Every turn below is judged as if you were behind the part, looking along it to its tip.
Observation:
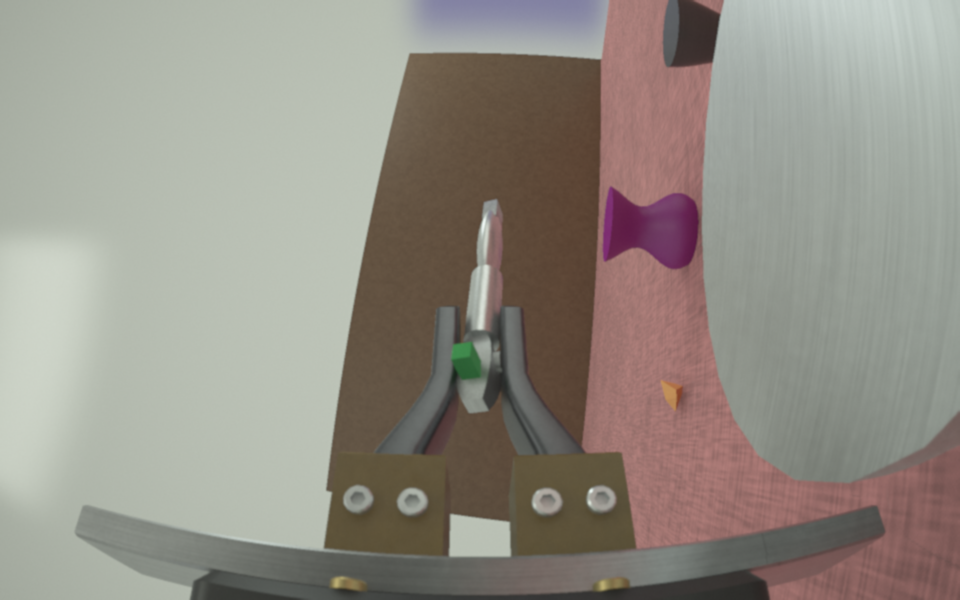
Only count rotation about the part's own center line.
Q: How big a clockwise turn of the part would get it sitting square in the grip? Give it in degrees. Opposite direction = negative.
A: 18
